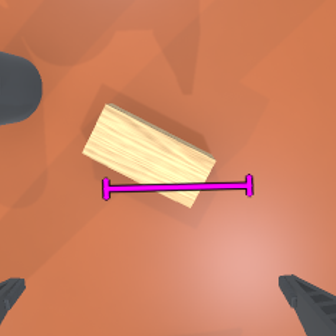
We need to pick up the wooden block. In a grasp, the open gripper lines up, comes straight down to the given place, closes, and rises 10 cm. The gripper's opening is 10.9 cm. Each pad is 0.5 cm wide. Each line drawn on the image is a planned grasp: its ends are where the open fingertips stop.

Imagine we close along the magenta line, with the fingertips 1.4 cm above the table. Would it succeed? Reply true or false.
false
